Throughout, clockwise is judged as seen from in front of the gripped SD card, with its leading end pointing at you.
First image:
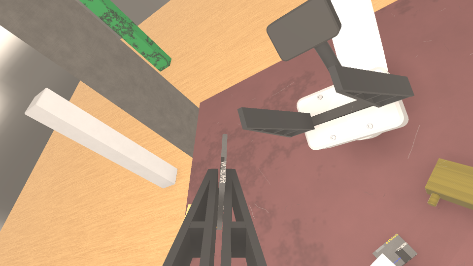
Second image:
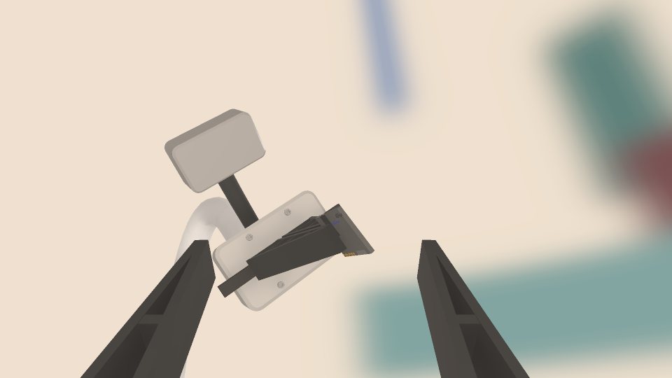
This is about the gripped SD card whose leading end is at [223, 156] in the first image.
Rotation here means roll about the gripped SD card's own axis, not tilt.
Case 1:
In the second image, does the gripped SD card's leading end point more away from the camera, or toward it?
toward
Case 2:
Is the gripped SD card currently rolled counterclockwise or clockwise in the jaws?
counterclockwise
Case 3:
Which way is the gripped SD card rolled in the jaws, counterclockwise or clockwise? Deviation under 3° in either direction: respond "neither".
counterclockwise
